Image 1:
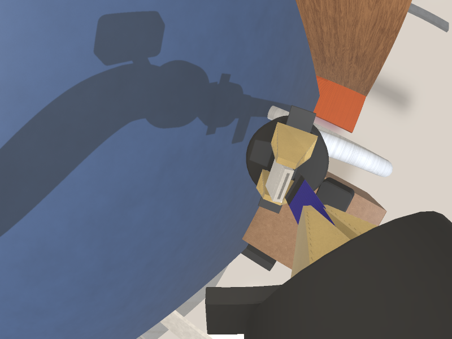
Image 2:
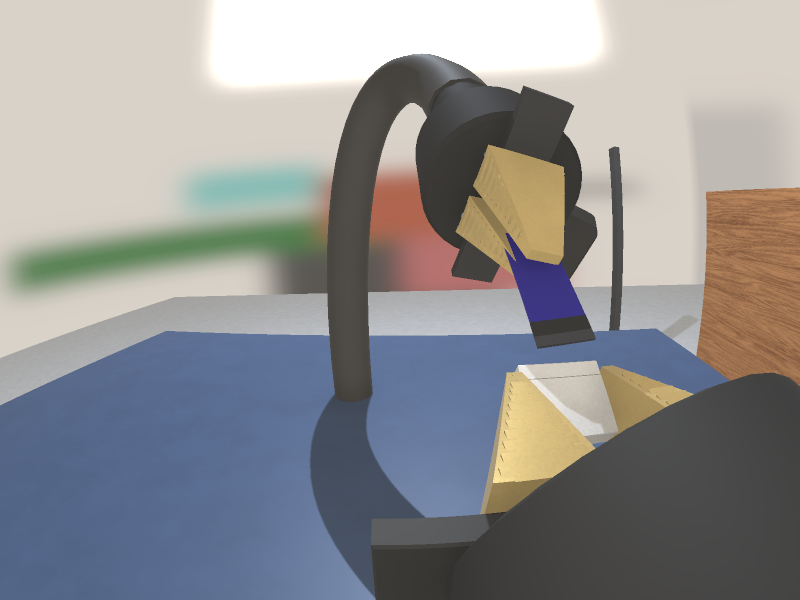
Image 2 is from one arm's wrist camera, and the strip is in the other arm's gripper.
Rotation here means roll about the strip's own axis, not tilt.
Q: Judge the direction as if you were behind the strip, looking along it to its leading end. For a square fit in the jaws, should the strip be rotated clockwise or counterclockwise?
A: counterclockwise
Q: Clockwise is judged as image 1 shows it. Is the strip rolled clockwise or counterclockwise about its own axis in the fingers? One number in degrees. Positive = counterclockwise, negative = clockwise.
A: -21
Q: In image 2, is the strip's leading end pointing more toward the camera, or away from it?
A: toward
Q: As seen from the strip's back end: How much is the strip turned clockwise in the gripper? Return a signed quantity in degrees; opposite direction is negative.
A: 21
